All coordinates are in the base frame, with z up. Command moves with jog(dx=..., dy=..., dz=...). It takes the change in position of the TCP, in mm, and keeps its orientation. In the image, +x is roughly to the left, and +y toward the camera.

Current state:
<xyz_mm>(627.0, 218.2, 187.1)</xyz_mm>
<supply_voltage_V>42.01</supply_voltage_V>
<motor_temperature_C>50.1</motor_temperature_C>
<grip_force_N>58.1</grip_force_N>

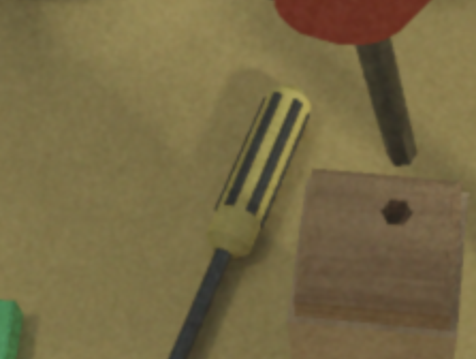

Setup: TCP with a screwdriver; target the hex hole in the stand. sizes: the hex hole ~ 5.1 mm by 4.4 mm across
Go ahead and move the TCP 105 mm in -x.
jog(dx=-105.0, dy=0.0, dz=0.0)
